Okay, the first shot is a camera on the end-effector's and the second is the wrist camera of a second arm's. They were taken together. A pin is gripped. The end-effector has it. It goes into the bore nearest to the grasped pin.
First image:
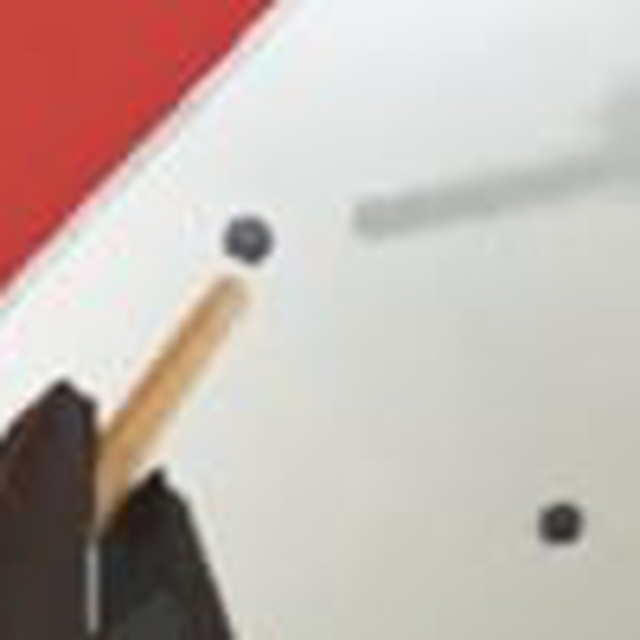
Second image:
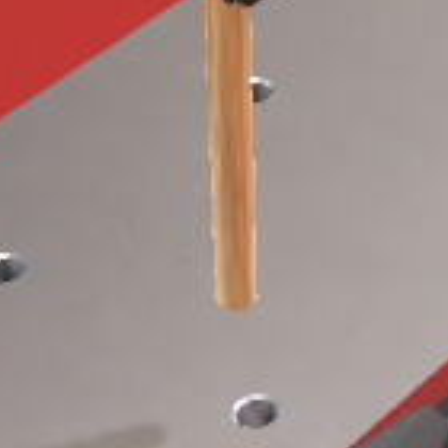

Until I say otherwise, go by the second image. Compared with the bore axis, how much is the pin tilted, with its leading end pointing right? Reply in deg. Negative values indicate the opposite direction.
-8
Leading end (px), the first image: (227, 296)
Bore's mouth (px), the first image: (247, 241)
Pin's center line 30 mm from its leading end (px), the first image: (140, 422)
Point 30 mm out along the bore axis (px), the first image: (225, 352)
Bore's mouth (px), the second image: (255, 410)
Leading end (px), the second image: (236, 297)
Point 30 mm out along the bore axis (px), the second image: (206, 196)
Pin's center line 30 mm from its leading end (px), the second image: (228, 59)
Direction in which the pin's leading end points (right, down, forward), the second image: [-0.11, 0.74, 0.66]
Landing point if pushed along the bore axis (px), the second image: (262, 411)
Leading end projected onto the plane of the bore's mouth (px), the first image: (239, 239)
